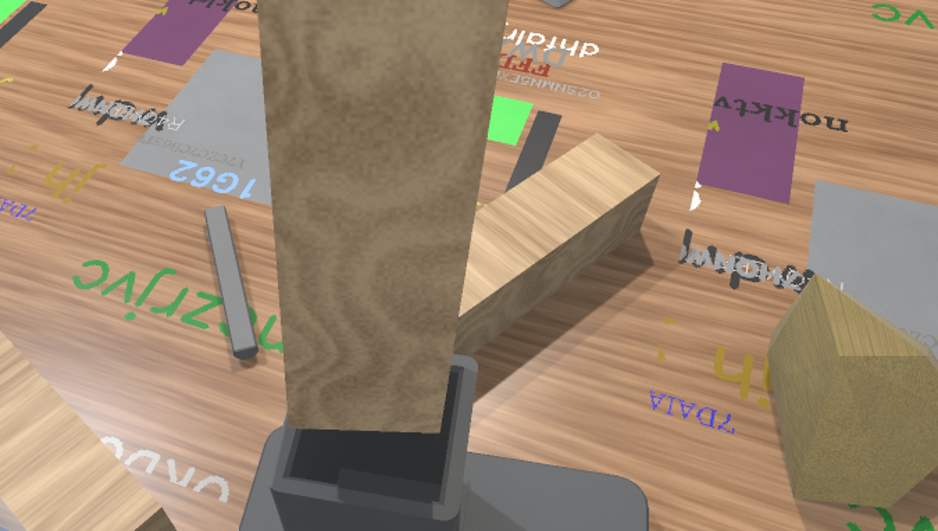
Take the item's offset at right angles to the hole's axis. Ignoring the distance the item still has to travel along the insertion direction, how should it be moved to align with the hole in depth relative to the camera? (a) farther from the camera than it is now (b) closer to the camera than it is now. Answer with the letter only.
b
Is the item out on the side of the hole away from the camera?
Yes
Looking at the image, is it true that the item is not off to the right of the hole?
Yes
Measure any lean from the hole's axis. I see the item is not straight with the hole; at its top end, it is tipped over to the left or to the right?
It is tipped to the right.
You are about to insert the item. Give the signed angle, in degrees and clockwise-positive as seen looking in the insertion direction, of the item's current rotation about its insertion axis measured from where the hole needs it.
-10.1°
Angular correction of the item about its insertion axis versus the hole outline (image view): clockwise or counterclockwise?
clockwise
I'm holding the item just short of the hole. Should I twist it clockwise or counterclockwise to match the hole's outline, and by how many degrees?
Clockwise, 10.1 degrees.
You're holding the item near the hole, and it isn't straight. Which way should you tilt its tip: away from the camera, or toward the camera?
away
